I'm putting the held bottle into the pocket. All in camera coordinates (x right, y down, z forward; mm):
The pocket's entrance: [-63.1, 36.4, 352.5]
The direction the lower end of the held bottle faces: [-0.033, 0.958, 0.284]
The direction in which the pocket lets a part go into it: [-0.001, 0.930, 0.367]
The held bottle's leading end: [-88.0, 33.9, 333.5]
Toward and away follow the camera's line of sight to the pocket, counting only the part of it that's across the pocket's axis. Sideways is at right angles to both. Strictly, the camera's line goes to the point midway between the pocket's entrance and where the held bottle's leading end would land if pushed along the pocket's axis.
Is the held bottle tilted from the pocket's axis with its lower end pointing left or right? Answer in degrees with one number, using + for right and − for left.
-3

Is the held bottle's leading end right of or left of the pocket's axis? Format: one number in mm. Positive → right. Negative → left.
-28.2

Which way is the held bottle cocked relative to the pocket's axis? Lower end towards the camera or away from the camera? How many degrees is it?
4 degrees towards

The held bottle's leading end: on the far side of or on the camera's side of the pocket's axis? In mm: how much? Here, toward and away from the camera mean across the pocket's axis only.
10.3 mm to the camera's side
